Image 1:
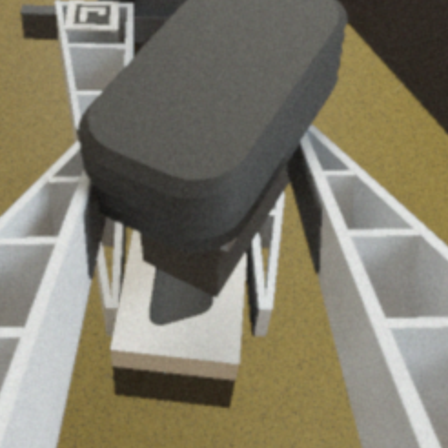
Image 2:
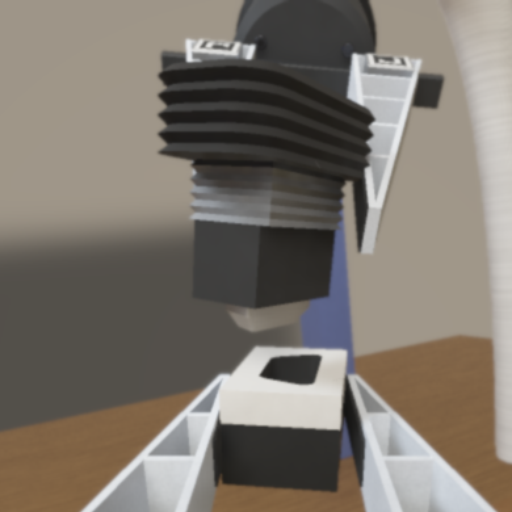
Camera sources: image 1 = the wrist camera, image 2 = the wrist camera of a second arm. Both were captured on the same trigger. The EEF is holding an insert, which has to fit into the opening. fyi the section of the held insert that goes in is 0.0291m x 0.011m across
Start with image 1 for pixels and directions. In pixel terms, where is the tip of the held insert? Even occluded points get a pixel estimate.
x=220, y=237

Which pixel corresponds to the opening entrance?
x=186, y=266

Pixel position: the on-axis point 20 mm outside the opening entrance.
x=189, y=216

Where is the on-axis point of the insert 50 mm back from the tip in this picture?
x=221, y=76

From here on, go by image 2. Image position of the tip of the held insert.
x=264, y=324

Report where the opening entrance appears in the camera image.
x=291, y=367

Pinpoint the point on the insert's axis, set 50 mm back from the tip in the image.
x=278, y=111

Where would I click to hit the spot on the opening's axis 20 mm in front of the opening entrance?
x=292, y=291

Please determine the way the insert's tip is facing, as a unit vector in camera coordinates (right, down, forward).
[-0.08, 0.95, 0.30]

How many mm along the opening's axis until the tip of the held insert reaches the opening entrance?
11.5 mm

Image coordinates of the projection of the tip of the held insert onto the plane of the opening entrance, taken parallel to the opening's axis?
x=264, y=367

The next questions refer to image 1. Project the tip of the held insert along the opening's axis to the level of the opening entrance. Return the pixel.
x=216, y=264

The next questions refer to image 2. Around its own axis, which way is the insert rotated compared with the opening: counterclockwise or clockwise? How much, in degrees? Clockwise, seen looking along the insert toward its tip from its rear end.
clockwise, 24°

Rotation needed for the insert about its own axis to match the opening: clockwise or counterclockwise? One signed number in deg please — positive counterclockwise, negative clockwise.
24

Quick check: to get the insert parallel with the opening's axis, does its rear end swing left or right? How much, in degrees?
left, 4°

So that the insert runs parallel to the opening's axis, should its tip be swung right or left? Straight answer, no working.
right
